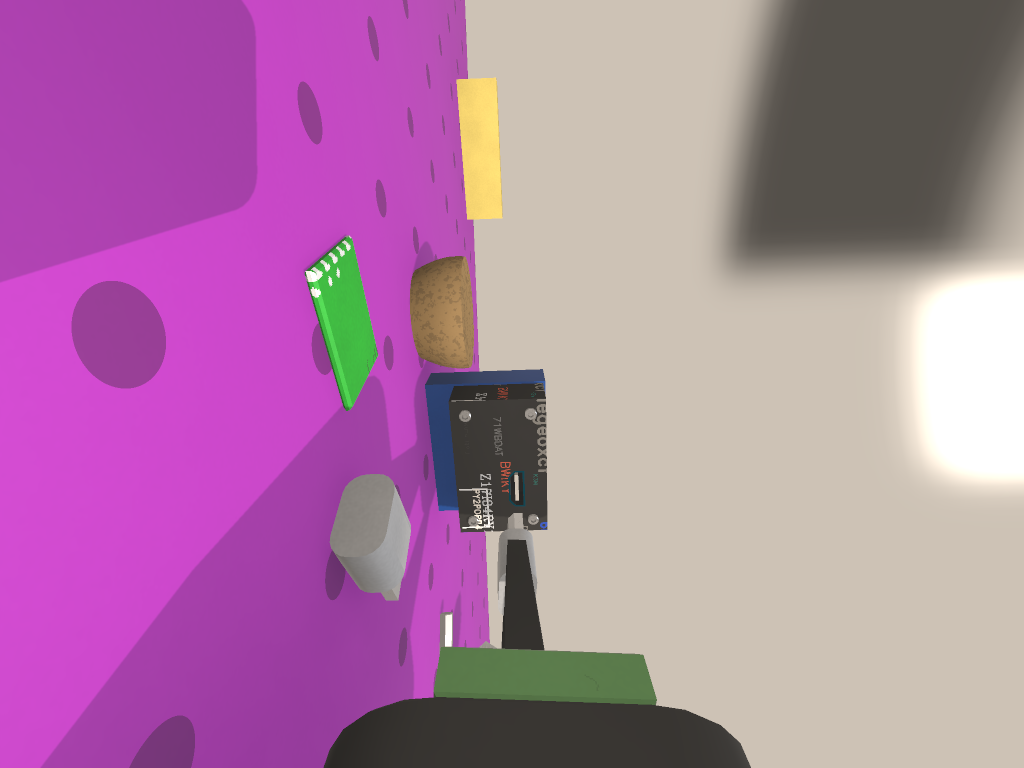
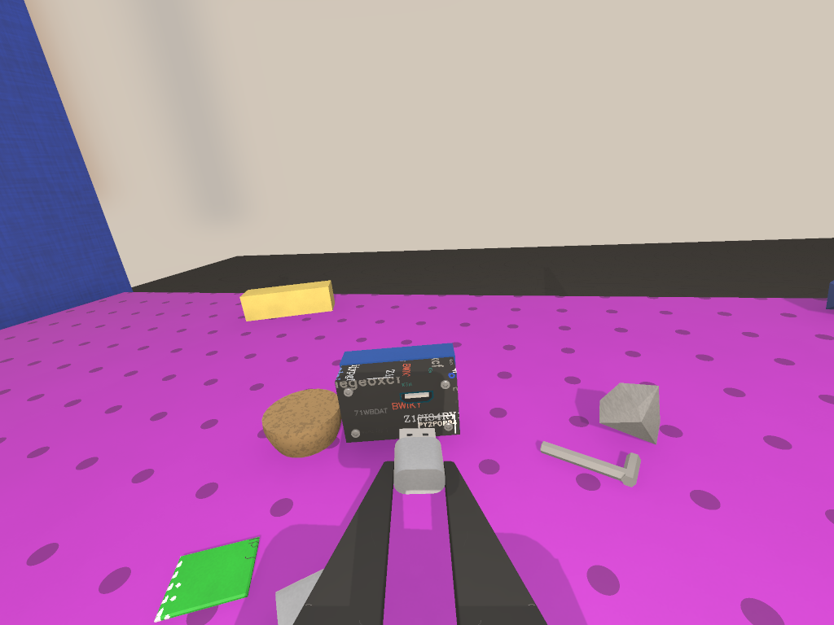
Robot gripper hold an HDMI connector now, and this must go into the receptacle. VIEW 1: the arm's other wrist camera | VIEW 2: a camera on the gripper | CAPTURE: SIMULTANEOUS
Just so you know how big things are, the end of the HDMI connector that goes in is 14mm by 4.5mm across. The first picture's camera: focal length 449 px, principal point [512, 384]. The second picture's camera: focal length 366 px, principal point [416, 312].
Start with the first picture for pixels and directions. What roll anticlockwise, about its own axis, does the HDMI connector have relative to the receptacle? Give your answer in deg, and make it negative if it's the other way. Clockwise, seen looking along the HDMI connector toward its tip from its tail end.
-5
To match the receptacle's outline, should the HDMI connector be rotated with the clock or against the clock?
against
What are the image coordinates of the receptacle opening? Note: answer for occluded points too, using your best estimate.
[516, 489]
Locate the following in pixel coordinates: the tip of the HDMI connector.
[514, 530]
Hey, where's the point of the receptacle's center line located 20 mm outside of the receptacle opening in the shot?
[517, 522]
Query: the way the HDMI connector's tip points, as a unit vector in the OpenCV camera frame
[-0.03, -0.38, 0.93]
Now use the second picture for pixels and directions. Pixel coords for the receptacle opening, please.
[416, 397]
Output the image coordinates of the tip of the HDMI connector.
[417, 432]
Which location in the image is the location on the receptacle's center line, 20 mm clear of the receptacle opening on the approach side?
[416, 424]
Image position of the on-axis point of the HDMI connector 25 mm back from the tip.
[419, 479]
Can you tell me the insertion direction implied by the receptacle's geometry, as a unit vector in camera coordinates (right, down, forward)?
[0.00, -0.35, 0.94]
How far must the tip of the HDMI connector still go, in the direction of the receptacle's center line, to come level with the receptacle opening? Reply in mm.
24 mm
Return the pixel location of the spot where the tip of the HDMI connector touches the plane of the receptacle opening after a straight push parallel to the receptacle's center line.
[417, 399]
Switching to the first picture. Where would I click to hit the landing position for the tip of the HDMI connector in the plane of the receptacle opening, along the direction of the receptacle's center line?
[513, 489]
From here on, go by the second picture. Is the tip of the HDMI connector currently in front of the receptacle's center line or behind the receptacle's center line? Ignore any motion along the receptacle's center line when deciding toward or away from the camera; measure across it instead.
Behind
